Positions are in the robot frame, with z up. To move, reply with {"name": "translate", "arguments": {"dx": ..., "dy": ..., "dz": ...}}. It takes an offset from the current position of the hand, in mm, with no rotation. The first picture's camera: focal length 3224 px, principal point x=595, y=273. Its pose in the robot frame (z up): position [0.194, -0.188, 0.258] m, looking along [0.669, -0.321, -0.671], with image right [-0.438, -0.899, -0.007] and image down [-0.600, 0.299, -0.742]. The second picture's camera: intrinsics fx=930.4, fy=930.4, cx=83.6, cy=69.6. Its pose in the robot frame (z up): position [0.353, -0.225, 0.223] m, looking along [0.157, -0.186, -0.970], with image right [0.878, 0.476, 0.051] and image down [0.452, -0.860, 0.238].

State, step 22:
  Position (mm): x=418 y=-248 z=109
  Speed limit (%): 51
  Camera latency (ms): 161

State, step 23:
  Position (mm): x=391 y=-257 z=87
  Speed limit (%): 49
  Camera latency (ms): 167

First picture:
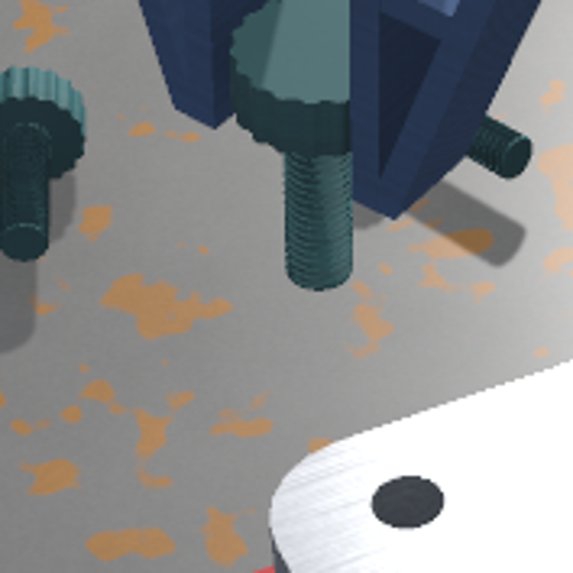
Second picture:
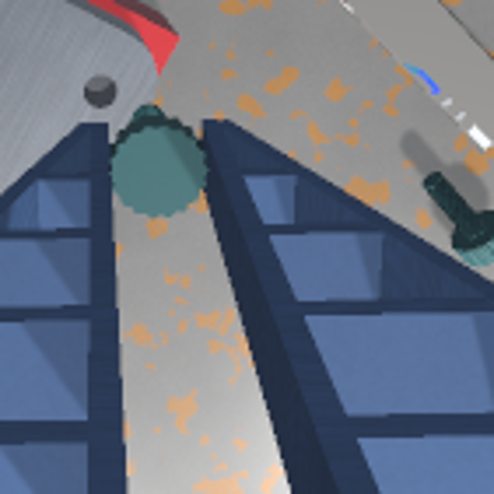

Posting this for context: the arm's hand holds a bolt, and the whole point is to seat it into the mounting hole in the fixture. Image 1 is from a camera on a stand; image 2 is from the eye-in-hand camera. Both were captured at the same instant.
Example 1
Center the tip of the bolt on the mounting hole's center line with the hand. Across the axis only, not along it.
{"name": "translate", "arguments": {"dx": -4, "dy": -5, "dz": 0}}
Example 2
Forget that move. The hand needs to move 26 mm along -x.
{"name": "translate", "arguments": {"dx": -26, "dy": 0, "dz": 0}}
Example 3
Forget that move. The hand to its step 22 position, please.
{"name": "translate", "arguments": {"dx": 27, "dy": 9, "dz": 22}}
